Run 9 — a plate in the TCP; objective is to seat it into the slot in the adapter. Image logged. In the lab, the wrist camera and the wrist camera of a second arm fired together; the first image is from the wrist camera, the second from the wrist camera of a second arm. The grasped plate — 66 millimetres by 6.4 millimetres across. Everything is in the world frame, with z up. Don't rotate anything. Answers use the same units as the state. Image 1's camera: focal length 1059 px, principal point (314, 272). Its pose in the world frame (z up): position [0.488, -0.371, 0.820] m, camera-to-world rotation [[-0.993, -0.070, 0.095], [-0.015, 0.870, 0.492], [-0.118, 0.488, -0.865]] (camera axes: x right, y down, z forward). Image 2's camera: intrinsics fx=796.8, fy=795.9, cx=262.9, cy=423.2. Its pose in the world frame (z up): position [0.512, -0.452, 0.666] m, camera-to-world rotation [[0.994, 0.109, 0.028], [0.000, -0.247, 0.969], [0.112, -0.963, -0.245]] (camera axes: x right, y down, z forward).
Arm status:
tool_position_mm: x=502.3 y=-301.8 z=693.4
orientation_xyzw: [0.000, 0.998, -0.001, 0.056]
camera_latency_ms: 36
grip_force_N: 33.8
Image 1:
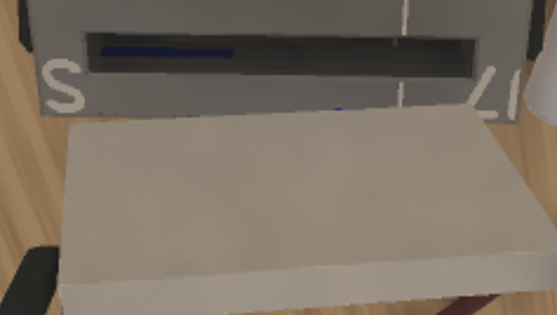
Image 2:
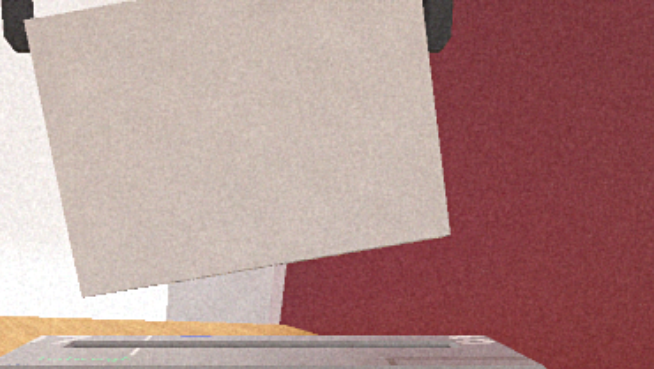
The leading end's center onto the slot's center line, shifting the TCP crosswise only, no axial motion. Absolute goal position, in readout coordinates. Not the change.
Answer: x=501.9 y=-310.2 z=693.4
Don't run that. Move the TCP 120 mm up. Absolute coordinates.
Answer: x=502.3 y=-301.8 z=813.4
